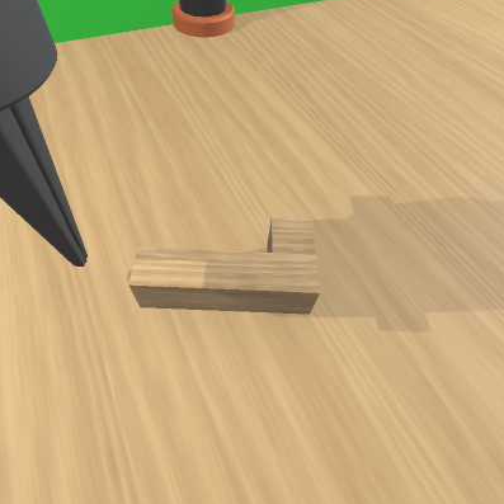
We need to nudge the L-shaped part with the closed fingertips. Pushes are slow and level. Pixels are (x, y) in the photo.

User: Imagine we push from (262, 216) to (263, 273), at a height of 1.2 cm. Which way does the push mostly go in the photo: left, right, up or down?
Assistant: down

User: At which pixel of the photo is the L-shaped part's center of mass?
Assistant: (240, 274)

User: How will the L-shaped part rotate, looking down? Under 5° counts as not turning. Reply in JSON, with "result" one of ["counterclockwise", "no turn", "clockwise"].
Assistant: {"result": "clockwise"}
